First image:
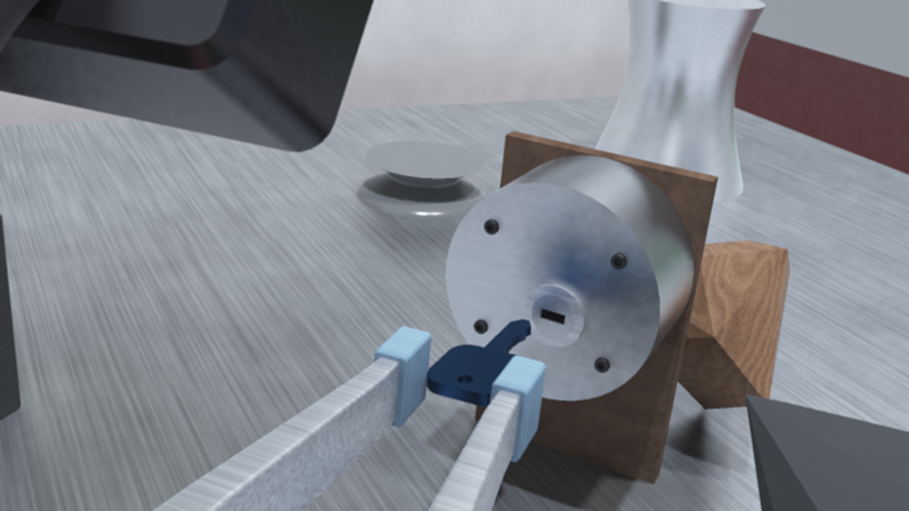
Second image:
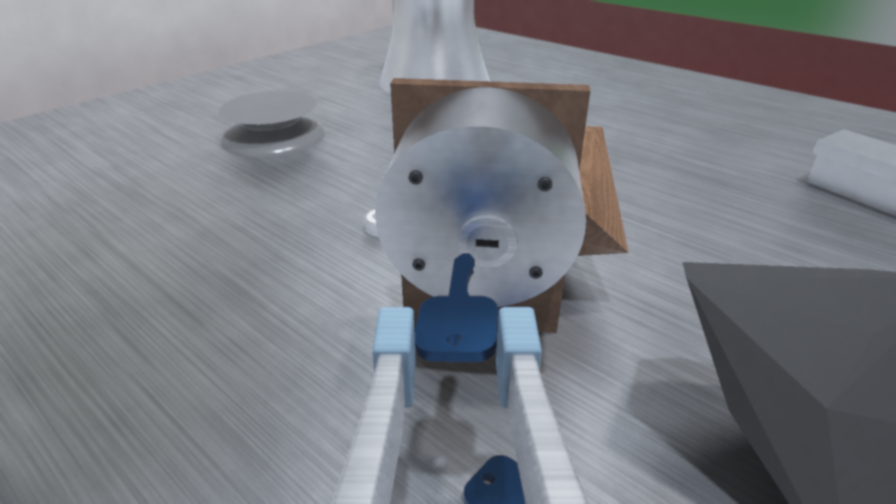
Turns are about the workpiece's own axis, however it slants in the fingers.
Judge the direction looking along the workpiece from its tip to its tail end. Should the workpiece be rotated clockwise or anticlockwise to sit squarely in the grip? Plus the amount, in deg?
5° anticlockwise
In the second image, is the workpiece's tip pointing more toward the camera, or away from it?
Away
